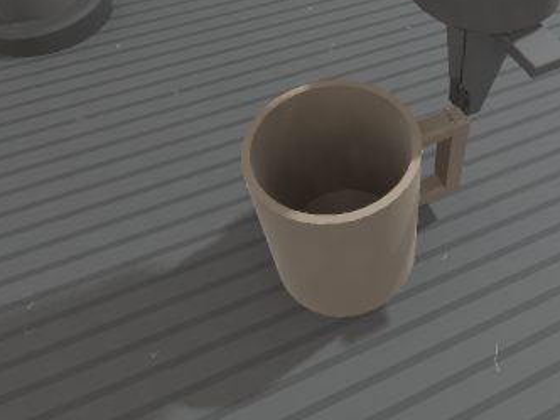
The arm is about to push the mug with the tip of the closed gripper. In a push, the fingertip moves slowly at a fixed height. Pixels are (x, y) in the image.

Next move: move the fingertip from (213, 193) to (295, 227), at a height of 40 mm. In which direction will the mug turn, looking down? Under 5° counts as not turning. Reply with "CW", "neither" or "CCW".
CCW
